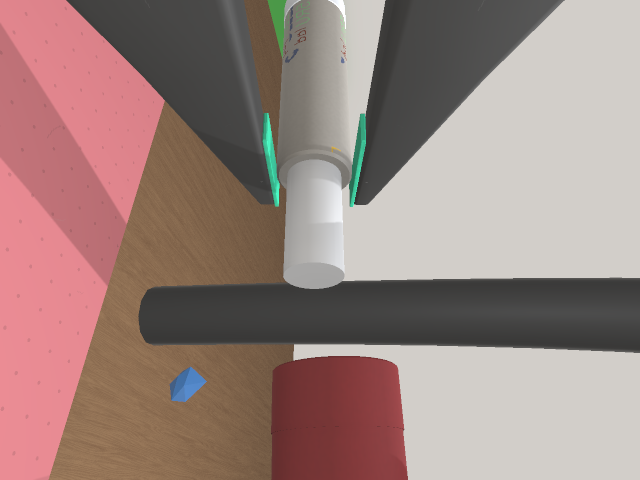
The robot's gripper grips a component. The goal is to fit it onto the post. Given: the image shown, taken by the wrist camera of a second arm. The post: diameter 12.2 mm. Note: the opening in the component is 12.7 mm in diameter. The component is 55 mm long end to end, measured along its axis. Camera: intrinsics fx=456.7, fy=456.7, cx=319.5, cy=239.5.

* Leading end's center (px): (334, 370)
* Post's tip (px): (313, 276)
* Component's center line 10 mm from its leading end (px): (337, 429)
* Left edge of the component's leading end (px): (272, 371)
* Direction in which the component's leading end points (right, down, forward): [-0.02, -0.89, 0.46]
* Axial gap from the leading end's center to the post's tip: 1.84 cm
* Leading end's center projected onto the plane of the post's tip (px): (333, 277)
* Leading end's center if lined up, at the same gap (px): (313, 369)
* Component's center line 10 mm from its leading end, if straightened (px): (336, 429)

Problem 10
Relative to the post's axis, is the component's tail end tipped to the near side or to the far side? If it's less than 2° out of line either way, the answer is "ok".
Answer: Far side
